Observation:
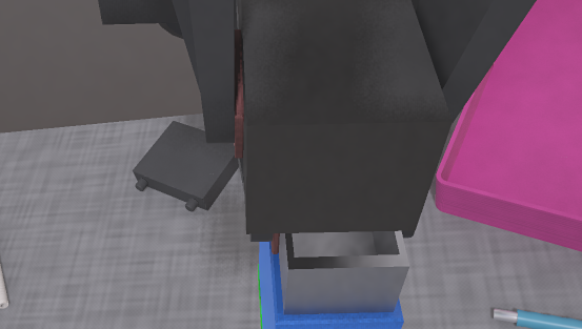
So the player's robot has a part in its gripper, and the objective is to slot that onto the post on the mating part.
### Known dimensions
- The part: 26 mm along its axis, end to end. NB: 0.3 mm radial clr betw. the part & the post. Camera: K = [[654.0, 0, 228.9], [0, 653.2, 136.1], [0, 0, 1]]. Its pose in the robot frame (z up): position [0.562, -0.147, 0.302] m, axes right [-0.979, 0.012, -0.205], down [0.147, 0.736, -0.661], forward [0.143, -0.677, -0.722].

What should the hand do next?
Move the part 0.52 cm right and 0.38 cm away from the camera. Then push it straight on.

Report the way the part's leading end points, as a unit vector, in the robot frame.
[0.19, 0.00, -0.98]

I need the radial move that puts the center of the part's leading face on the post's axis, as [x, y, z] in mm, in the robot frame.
[-5.8, -2.6, -1.1]

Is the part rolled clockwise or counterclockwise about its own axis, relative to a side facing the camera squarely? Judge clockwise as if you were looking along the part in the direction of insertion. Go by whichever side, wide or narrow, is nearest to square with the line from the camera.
counterclockwise

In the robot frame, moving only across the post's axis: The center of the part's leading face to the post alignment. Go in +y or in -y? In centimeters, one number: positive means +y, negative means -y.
-0.26

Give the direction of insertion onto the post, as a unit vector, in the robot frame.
[0.19, 0.00, -0.98]

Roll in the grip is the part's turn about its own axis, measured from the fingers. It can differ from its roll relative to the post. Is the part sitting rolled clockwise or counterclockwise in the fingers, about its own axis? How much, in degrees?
0 degrees

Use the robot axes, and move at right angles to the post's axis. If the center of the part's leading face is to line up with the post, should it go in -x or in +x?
-x

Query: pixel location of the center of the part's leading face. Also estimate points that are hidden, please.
(315,126)

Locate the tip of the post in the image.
(334,177)

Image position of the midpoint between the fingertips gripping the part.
(316,114)

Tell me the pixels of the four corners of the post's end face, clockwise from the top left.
(273,106), (371,104), (409,266), (288,269)

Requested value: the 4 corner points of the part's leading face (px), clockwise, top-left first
(238,45), (368,42), (415,231), (246,235)

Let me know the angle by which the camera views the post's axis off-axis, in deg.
40 degrees

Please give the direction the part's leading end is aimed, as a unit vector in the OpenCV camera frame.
[0.01, 0.68, 0.74]

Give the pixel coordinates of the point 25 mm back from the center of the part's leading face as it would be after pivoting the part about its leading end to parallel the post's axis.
(327,20)

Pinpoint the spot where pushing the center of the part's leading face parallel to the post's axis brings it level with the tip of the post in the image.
(307,187)
